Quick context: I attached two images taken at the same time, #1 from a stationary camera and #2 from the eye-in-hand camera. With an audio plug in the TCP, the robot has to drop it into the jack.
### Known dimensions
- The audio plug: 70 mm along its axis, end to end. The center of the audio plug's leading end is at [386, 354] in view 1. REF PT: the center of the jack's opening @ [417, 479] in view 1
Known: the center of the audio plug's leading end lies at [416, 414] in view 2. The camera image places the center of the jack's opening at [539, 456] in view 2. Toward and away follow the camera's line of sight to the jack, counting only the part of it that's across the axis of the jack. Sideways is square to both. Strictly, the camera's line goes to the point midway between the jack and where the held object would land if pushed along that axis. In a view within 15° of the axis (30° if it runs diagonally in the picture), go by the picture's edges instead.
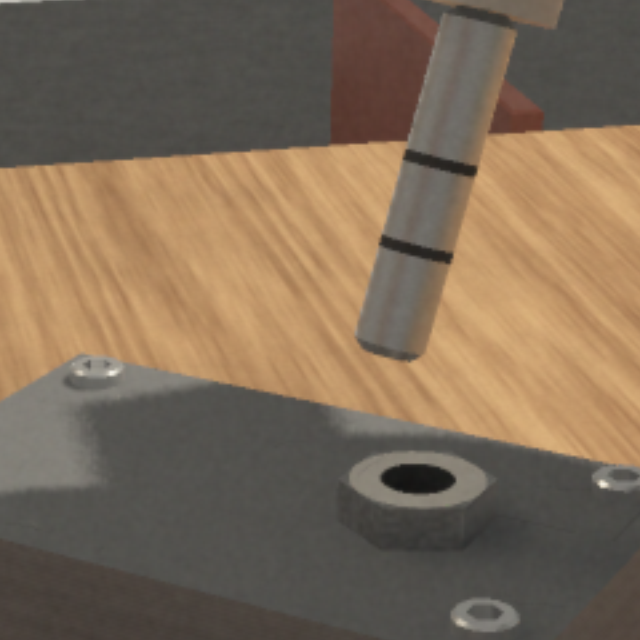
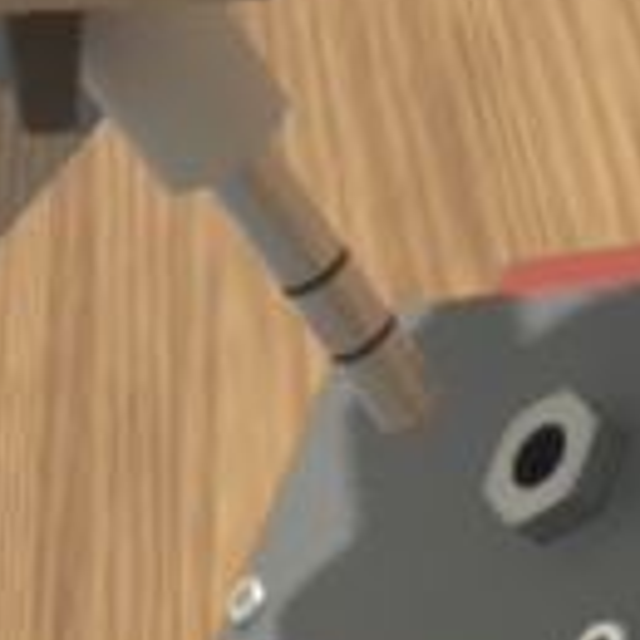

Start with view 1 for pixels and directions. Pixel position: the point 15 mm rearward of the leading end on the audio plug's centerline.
[434, 185]

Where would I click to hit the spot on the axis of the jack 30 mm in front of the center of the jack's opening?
[432, 152]

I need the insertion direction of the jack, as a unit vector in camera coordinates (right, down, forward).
[0.04, 0.90, 0.43]

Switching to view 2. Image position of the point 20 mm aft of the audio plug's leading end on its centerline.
[293, 239]

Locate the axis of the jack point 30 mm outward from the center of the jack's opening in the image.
[281, 296]

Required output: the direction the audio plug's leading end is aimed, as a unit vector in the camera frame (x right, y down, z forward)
[0.57, 0.67, 0.47]

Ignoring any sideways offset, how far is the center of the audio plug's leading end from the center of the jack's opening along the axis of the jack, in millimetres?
11.9 mm

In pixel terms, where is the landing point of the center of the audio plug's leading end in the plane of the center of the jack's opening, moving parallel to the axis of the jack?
[512, 472]

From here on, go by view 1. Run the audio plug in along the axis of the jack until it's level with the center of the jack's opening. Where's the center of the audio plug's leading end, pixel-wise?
[381, 479]

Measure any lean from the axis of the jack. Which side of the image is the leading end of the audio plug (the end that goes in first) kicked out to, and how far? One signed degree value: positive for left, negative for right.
13°

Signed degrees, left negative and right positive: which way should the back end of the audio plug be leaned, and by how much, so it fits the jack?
-13°

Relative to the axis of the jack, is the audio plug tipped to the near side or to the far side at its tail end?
Far side

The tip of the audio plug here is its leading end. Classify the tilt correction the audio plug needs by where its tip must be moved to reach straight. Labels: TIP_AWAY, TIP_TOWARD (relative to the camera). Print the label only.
TIP_AWAY

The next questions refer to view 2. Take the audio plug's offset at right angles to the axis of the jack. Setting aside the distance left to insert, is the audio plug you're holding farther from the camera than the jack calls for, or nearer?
Farther

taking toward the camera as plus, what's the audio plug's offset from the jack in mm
-2.0 mm
